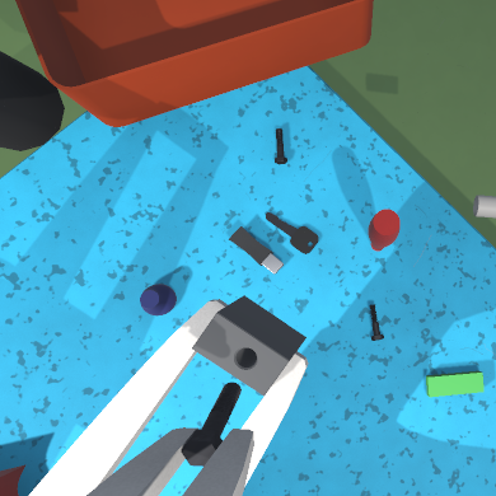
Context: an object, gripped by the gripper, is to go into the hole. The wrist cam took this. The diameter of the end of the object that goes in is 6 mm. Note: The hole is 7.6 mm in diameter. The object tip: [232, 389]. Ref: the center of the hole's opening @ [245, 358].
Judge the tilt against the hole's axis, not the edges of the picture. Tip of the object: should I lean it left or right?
Right.
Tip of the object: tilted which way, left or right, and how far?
3.9° to the left
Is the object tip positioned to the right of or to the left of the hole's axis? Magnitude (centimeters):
0.12 cm right
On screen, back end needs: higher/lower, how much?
Higher, 10.8°
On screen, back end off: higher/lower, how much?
Lower, 10.8°
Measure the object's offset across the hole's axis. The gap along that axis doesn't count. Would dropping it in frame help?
No
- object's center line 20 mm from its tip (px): [212, 429]
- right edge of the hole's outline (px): [256, 358]
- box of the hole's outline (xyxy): [235, 348, 256, 368]
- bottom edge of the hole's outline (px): [246, 368]
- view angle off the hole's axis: 26.4°
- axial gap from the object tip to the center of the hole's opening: 1.71 cm
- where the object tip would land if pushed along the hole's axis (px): [249, 370]
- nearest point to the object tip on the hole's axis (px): [228, 375]
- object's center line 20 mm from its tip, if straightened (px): [206, 417]
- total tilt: 11.5°
